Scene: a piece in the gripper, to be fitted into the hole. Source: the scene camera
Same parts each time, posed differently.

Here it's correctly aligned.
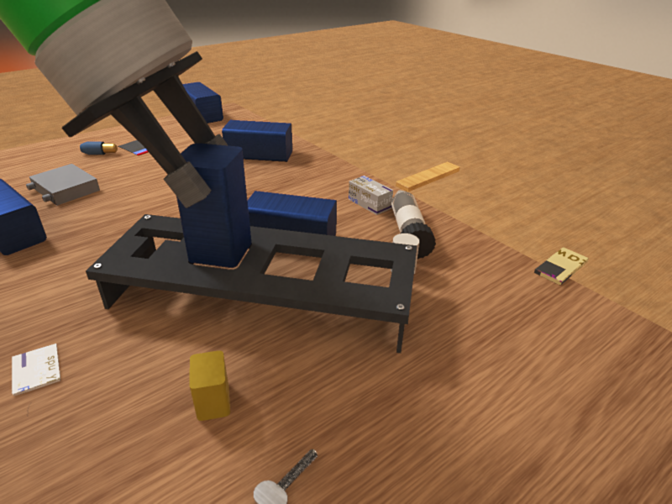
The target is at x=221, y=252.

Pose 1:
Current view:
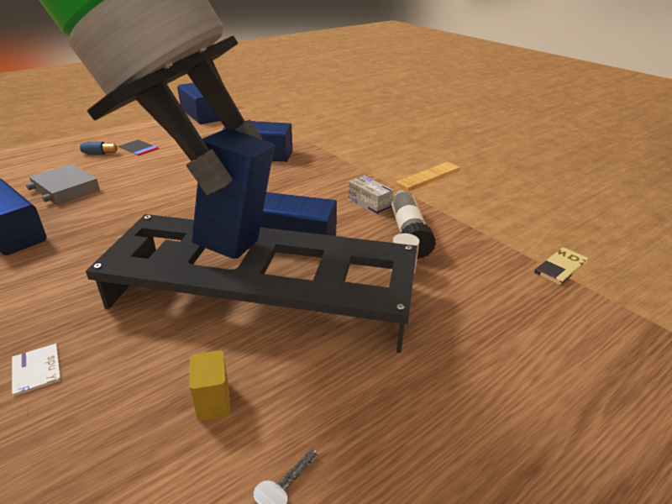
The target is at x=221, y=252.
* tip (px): x=225, y=240

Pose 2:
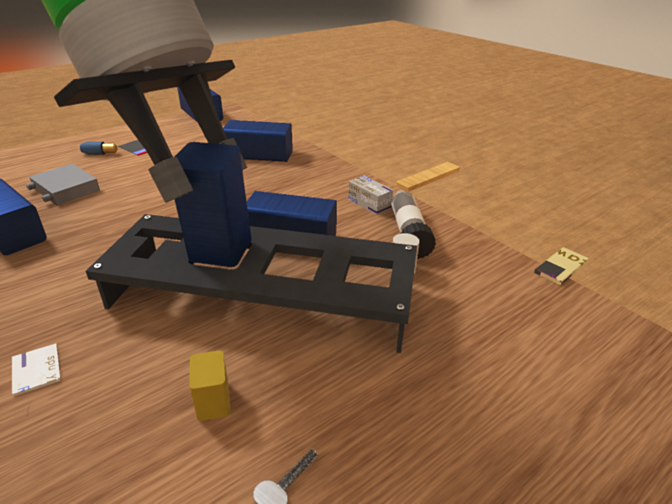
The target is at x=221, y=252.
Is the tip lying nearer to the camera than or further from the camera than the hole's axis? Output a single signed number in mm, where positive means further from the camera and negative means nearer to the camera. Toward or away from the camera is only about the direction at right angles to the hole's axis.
-0.2
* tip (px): x=220, y=249

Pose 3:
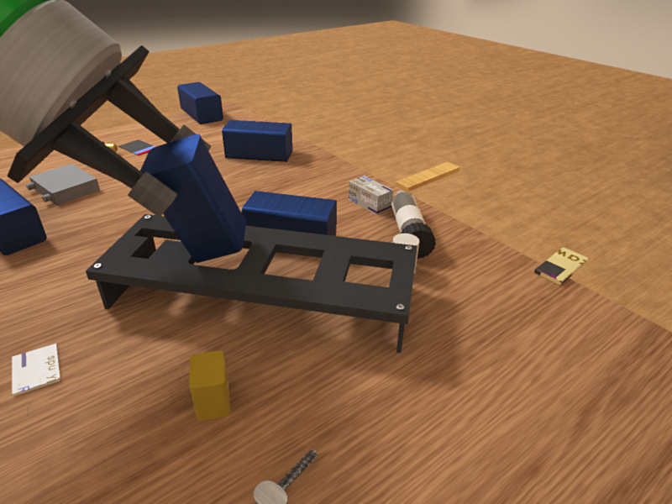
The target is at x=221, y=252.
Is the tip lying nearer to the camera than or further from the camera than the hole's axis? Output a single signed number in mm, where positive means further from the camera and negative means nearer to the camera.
1.9
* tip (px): x=221, y=240

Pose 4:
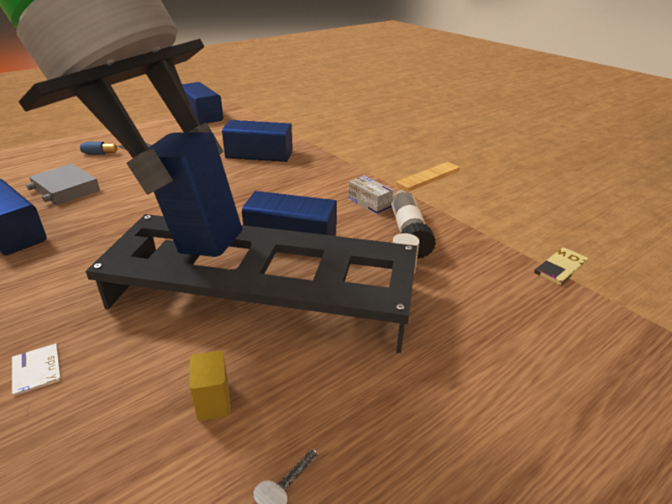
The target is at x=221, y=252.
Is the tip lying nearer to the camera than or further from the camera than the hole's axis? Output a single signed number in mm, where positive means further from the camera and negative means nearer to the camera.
2.6
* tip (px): x=210, y=240

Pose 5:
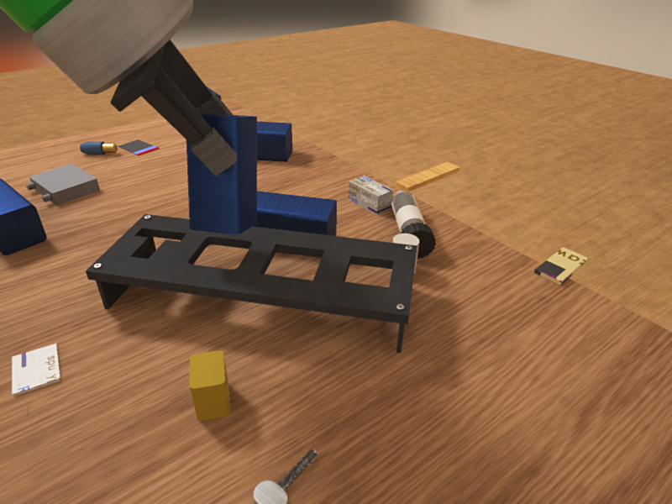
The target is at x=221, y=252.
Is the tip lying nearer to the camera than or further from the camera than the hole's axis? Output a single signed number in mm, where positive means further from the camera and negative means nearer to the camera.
-4.4
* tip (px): x=224, y=226

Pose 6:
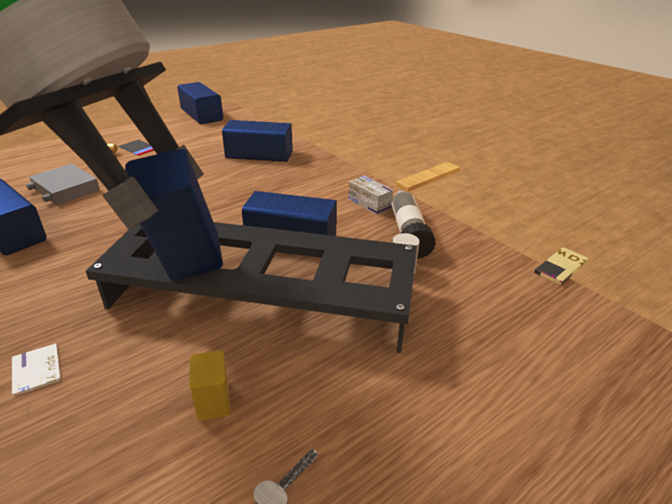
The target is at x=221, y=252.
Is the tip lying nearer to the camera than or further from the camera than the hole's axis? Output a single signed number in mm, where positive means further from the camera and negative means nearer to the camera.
-9.9
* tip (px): x=194, y=254

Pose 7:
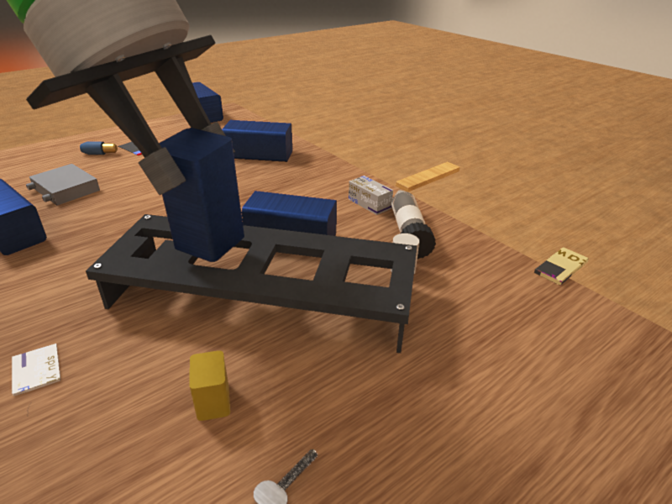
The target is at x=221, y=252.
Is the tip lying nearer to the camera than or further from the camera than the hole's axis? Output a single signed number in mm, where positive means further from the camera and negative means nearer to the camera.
-5.0
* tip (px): x=210, y=241
